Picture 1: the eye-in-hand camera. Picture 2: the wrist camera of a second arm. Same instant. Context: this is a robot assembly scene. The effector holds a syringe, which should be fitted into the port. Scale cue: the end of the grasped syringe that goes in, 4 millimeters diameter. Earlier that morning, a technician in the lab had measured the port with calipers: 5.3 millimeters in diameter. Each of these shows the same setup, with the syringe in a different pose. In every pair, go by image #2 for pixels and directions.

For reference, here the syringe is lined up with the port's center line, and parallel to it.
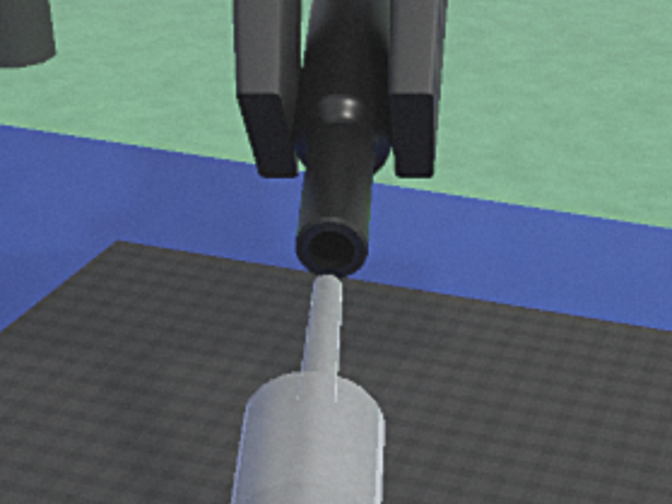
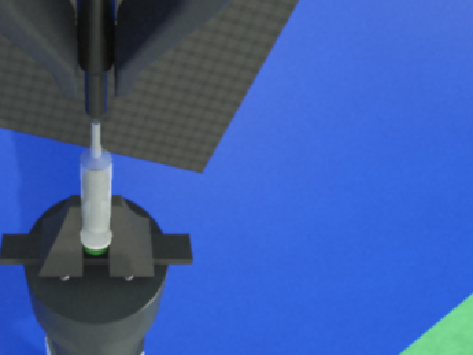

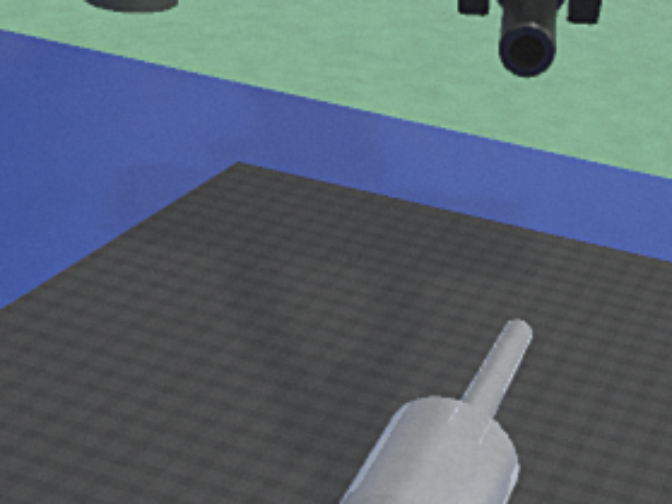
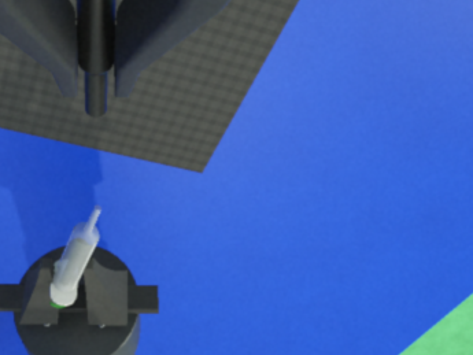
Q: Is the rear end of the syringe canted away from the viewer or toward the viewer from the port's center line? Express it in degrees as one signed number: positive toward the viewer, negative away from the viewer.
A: 2.5

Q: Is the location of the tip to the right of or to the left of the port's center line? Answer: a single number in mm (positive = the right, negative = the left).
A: 1.0

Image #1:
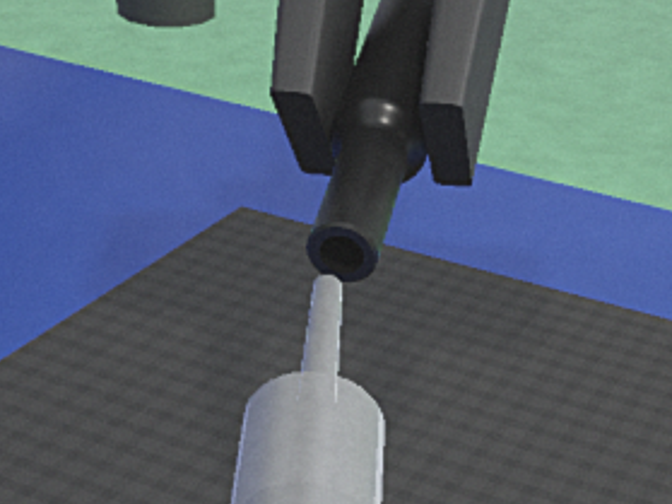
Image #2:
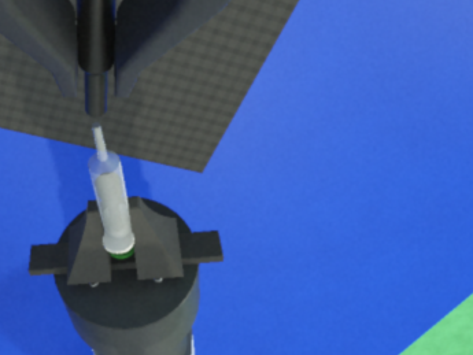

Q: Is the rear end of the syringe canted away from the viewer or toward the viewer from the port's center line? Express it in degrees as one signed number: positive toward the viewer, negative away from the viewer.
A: 0.9

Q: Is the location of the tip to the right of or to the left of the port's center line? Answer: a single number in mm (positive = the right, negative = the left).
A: 0.0

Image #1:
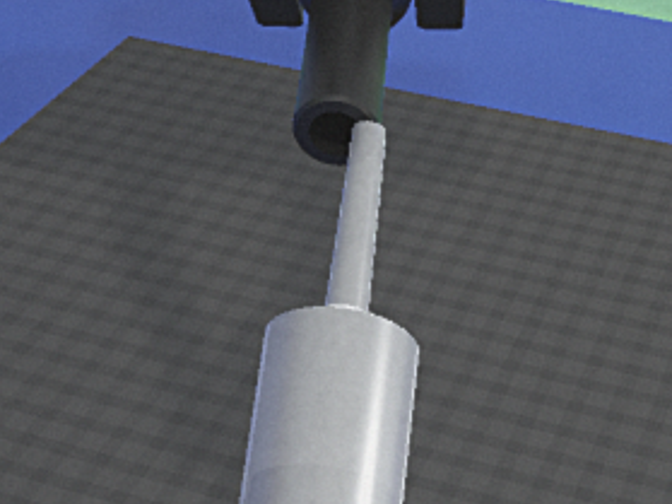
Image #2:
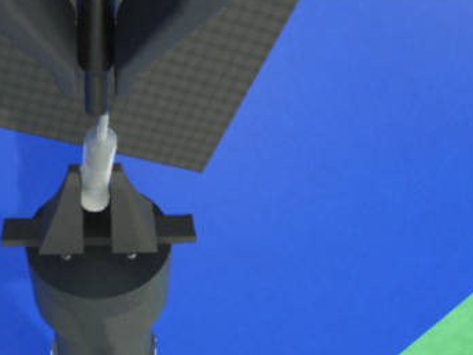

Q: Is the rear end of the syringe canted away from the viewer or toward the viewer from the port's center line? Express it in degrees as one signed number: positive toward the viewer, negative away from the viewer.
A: -14.6

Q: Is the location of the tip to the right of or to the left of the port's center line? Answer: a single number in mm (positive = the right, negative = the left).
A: 3.4

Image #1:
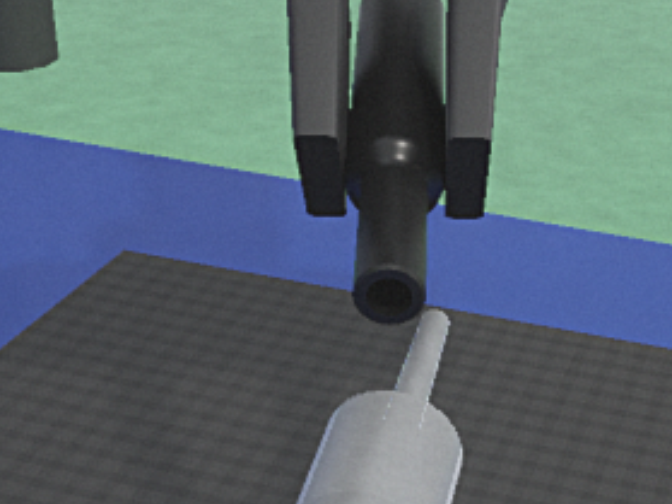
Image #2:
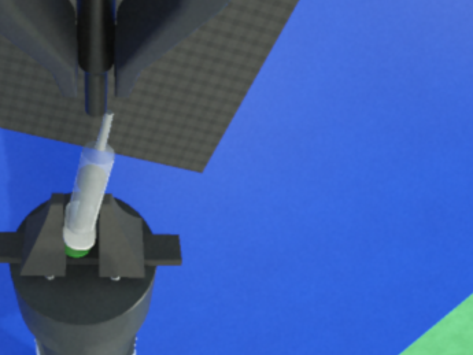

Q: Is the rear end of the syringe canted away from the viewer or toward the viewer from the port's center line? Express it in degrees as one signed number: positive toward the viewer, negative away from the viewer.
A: 4.4

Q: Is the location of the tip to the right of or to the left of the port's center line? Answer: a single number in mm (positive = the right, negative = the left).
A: 5.3

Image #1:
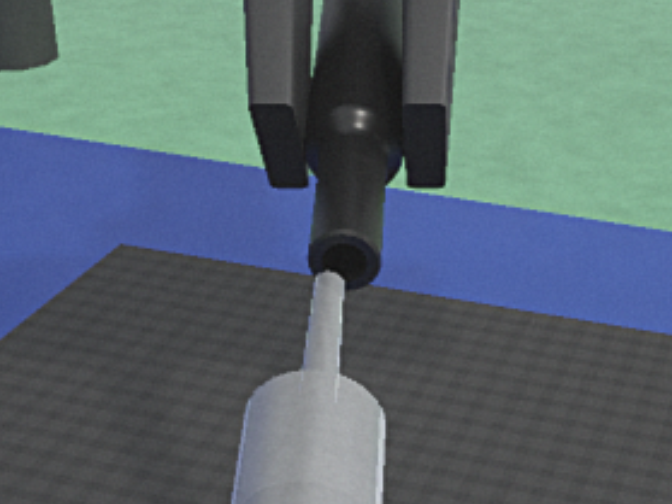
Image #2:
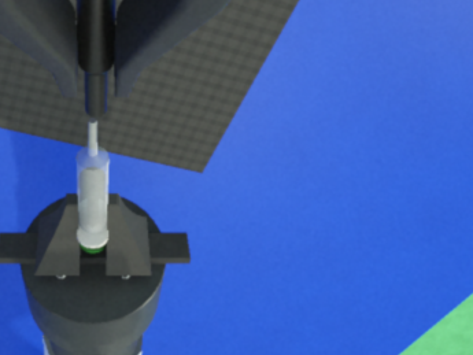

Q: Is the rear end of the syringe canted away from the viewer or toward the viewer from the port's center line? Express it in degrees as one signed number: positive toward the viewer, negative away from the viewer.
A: -0.4

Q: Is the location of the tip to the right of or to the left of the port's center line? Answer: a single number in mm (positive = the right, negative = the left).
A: -1.4
